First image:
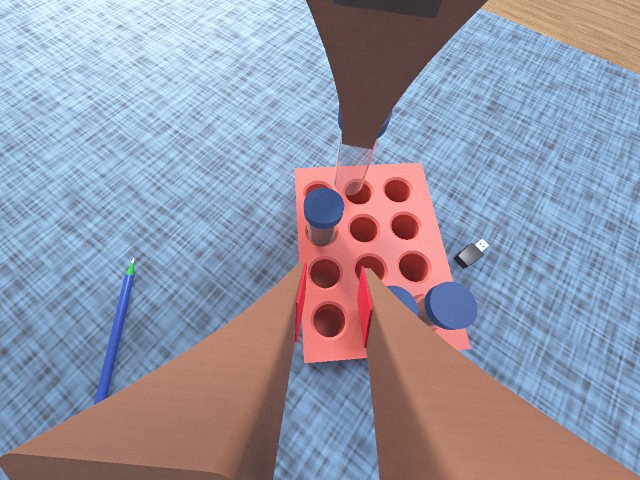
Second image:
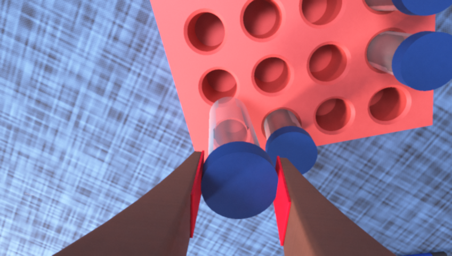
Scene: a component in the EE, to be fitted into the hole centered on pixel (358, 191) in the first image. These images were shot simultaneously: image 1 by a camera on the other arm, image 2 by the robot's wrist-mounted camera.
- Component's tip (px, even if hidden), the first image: (348, 182)
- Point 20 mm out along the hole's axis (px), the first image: (362, 178)
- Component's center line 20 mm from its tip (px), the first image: (351, 169)
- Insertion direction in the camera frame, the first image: [-0.03, 0.37, 0.93]
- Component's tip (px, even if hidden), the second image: (228, 114)
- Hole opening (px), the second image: (219, 87)
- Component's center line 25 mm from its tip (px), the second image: (231, 130)
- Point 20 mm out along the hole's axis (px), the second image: (216, 95)
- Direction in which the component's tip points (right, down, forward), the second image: [-0.04, -0.37, 0.93]
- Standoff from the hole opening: 22 mm
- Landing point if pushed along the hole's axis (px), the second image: (229, 104)
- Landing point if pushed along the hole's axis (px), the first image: (345, 196)
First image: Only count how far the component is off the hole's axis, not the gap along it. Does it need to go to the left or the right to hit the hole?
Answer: right
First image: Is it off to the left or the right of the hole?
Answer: left
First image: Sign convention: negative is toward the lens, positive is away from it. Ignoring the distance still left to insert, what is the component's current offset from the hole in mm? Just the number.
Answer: -8
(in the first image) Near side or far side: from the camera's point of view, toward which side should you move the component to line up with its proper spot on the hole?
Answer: Far side
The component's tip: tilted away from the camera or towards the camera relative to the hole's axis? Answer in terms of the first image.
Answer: Away
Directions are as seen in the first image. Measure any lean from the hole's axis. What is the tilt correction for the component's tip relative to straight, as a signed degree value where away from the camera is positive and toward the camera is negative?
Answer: -5°
